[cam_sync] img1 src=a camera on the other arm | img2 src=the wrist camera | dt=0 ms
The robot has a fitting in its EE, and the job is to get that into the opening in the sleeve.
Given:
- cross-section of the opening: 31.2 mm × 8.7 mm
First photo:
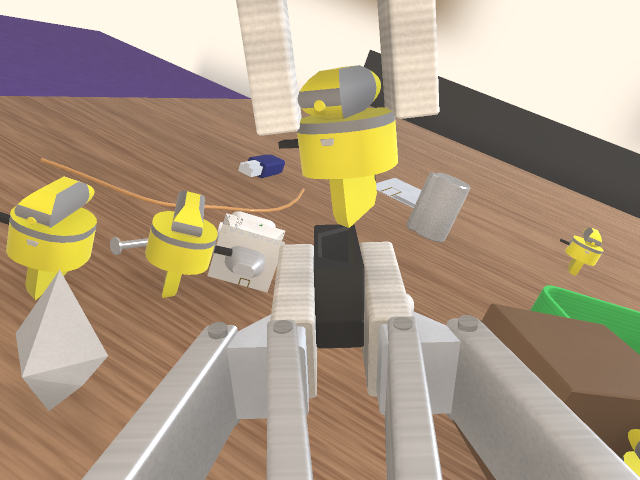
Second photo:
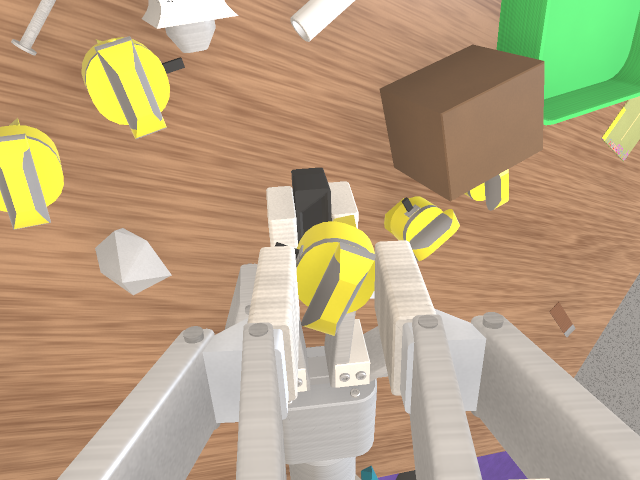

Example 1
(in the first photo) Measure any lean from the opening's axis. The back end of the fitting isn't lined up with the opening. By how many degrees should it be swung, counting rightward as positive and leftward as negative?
+5°
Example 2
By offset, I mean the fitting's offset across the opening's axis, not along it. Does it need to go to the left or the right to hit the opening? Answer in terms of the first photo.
left
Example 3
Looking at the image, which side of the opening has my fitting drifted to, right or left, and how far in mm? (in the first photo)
Right, 5.5 mm
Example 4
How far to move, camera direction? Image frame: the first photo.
2.6 mm toward the camera.
